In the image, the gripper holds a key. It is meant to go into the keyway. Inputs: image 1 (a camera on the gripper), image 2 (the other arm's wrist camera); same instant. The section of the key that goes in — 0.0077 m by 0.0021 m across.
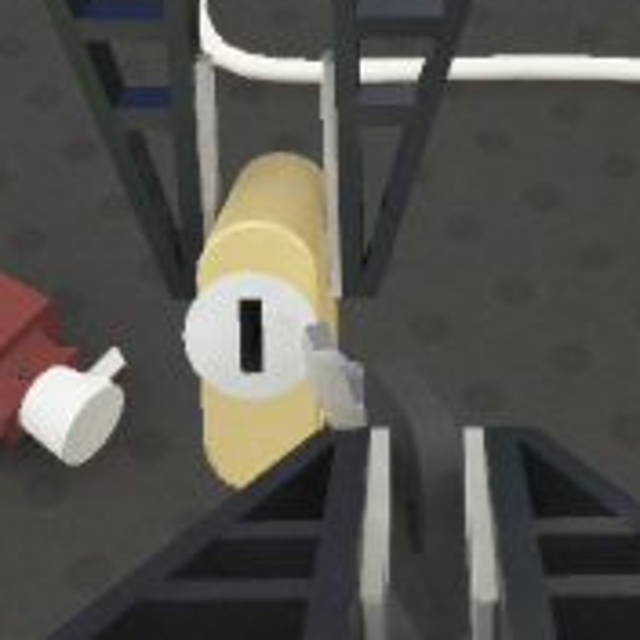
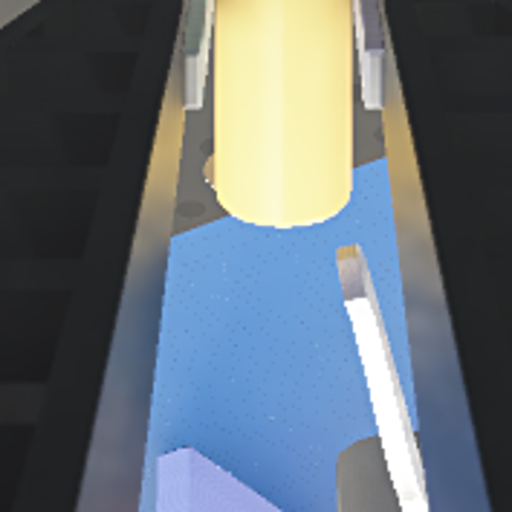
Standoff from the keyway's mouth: 7.7 mm
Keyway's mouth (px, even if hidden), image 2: [275, 168]
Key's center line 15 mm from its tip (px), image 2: [386, 396]
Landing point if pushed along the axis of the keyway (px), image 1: [317, 322]
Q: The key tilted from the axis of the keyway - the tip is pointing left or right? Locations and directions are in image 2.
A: Left
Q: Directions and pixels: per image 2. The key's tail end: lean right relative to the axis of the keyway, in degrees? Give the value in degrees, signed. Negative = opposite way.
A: 15
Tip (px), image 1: [312, 346]
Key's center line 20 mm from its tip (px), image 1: [358, 413]
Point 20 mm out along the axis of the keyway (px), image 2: [276, 365]
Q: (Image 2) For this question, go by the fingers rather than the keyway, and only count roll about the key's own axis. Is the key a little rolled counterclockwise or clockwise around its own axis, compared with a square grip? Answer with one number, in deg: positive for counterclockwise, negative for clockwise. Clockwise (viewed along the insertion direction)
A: 3
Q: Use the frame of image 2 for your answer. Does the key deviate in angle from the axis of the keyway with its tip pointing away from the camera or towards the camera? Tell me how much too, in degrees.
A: 0°
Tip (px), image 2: [347, 252]
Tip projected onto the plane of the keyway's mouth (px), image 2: [347, 174]
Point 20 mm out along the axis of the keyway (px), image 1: [230, 403]
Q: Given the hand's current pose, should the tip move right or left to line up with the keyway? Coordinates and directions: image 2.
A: Left
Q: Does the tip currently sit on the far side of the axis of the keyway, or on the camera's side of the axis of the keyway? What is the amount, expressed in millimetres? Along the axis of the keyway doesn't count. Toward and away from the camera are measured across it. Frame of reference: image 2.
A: 1.2 mm to the camera's side
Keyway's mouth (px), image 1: [251, 336]
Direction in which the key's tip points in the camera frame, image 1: [-0.26, -0.21, 0.94]
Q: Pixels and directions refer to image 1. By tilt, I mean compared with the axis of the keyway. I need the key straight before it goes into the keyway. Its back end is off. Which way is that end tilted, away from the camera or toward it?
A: Toward the camera.
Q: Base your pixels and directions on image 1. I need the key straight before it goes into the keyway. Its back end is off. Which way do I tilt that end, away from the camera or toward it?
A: Away from the camera.
